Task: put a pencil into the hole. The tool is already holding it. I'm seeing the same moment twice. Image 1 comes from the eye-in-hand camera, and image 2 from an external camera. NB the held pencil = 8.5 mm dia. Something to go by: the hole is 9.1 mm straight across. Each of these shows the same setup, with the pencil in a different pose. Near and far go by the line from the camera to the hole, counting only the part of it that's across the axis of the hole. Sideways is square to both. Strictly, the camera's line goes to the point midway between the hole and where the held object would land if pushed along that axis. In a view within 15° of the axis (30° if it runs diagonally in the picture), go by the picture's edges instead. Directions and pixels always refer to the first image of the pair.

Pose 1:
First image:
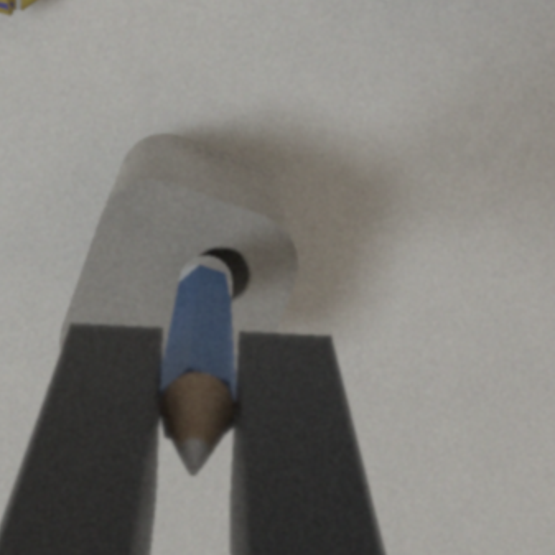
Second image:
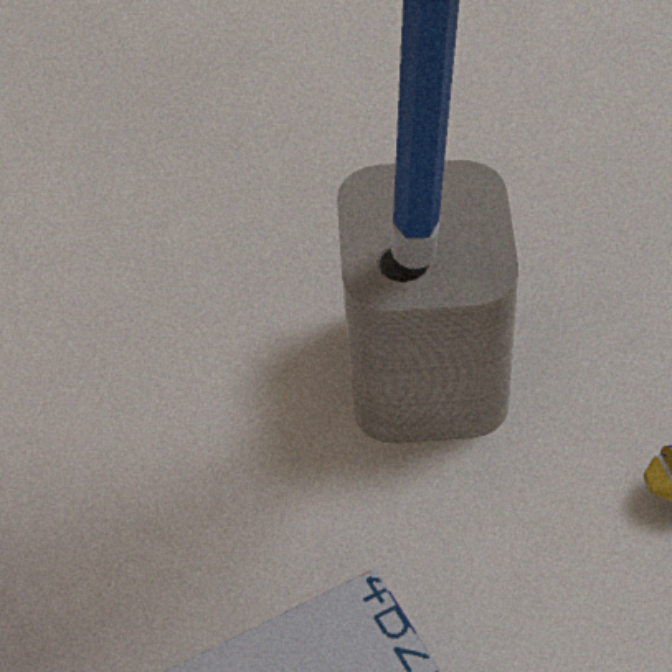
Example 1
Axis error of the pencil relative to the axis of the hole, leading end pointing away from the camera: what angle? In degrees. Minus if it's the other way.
+8.0

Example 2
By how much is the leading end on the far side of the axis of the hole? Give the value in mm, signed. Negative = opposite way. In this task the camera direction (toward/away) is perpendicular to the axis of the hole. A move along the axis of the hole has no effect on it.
+1
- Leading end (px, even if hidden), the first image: (205, 281)
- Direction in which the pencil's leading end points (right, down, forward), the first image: [0.01, -0.06, 1.00]
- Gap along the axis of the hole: 1 mm

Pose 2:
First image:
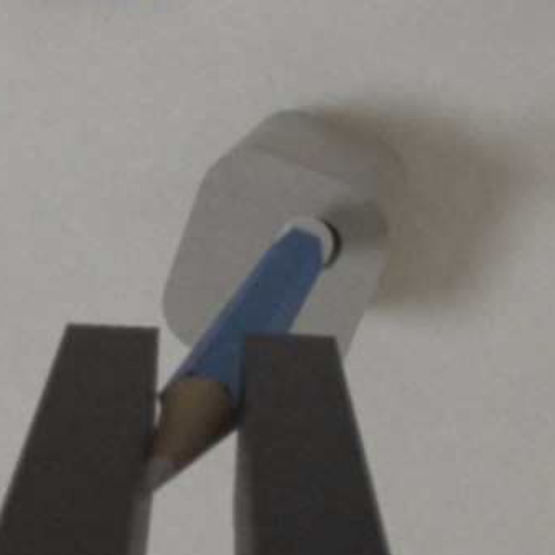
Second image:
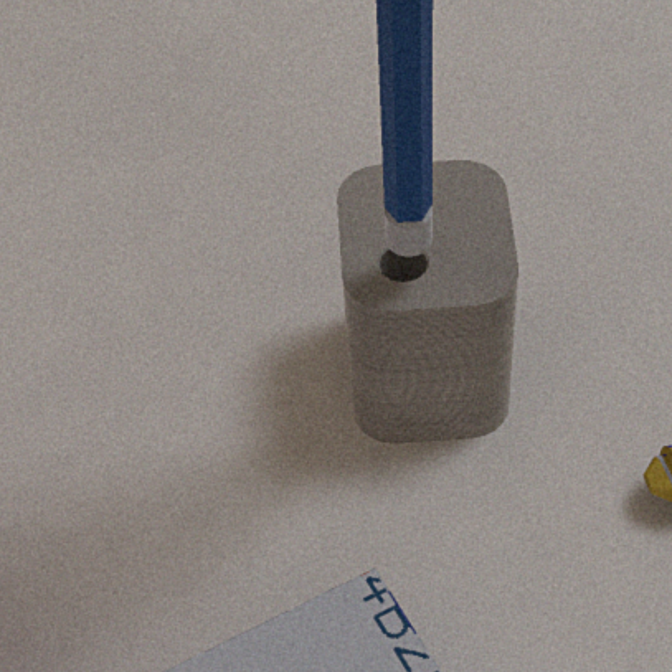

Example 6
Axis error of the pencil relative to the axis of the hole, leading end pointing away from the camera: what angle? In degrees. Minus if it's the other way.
+3.1

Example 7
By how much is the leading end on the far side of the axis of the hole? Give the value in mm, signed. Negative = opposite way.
-3
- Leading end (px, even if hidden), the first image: (306, 241)
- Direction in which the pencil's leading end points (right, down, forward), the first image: [0.22, -0.15, 0.96]
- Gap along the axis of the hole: 9 mm

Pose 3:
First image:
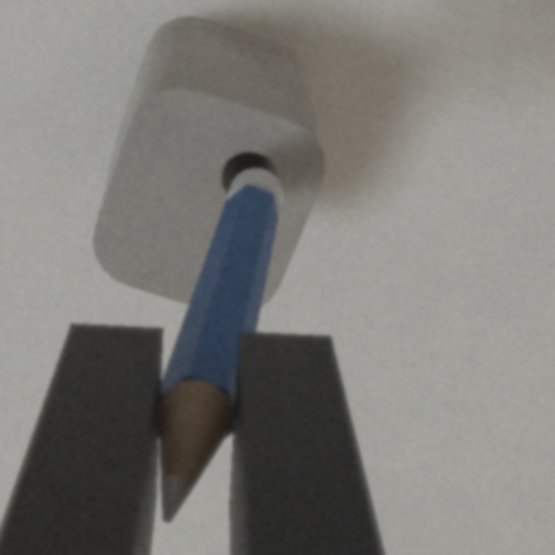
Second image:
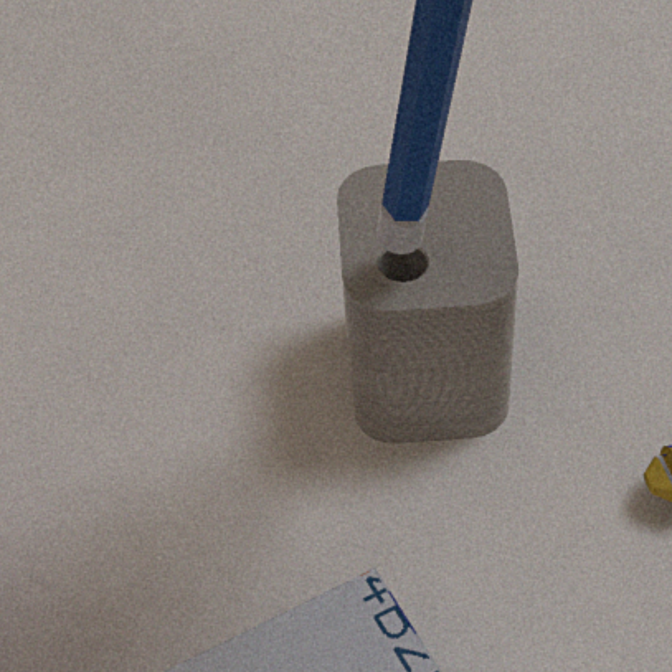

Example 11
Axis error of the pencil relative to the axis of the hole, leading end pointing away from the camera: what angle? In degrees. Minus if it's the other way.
+8.3

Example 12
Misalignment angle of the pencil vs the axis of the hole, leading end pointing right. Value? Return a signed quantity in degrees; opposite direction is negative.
+5.1

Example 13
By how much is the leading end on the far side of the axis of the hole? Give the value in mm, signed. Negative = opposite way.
-1
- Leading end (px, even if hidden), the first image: (256, 192)
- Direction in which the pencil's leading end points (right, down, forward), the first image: [0.12, -0.25, 0.96]
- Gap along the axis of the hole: 8 mm
